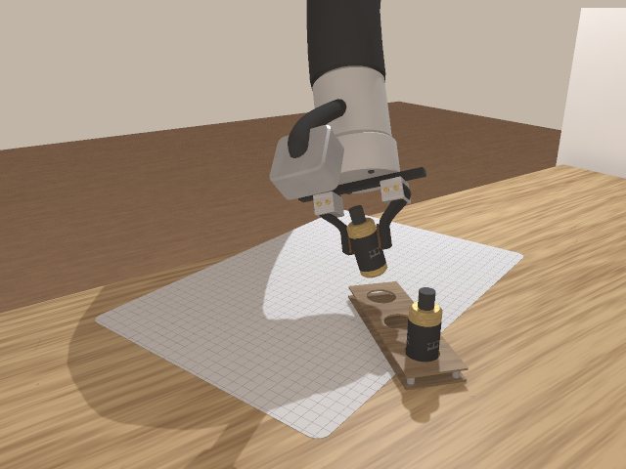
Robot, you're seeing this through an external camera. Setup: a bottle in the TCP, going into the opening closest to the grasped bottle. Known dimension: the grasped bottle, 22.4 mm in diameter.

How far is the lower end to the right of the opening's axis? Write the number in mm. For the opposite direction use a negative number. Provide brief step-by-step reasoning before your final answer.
Lower end at [374, 272], opening at [381, 296]
Gap along the axis ≈ 24.5 mm
Pushed straight in, it lands at [373, 299]
Its miss has a component of 7.7 px to the left
Scale that way ≈ 1.22 px/mm
Offset = 7.7 / 1.22 = 6.3 mm
Answer: -6.3
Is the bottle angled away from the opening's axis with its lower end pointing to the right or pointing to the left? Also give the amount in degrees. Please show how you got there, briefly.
Lower end at [374, 272]
50 mm back along its center line: [357, 215]
If it were straight, that would be at [377, 213]
The difference has a component of 19.8 px to the left
At about 1.29 px/mm, that's 19.8 / 1.29 = 15.3 mm
Its rear end leans asin(15.3 / 50) = 18° that way, so its lower end points to the right
Answer: right, 18°
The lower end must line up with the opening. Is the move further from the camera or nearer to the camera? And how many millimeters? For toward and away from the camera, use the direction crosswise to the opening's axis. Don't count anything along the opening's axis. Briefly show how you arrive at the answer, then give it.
Lower end at [374, 272], opening at [381, 296]
Gap along the axis ≈ 24.5 mm
Pushed straight in, it lands at [373, 299]
Its miss has a component of 3.7 px nearer to the camera
Scale that way ≈ 0.56 px/mm
Offset = 3.7 / 0.56 = 6.6 mm
Answer: further, 6.6 mm
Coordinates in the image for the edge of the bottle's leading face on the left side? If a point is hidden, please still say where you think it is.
[363, 275]
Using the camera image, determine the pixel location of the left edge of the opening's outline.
[366, 295]
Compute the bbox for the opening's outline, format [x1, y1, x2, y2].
[366, 289, 396, 303]
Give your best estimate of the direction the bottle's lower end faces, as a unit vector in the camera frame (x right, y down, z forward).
[0.30, 0.90, 0.32]
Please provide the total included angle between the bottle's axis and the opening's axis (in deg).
18°
